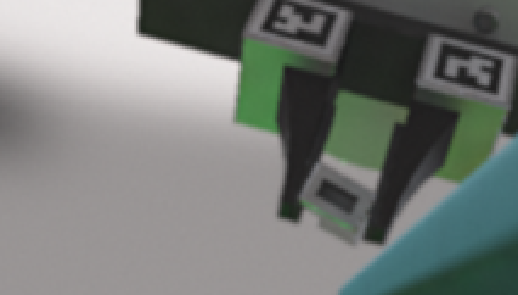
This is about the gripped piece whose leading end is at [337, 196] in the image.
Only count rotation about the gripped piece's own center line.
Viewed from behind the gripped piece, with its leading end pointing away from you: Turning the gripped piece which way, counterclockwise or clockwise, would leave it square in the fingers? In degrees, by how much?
clockwise, 14°
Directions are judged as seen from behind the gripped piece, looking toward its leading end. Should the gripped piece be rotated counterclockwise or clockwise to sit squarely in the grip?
clockwise
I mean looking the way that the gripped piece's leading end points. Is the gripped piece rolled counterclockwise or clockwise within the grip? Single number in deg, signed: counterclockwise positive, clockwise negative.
14
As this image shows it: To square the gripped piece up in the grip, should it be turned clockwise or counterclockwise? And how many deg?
counterclockwise, 14°
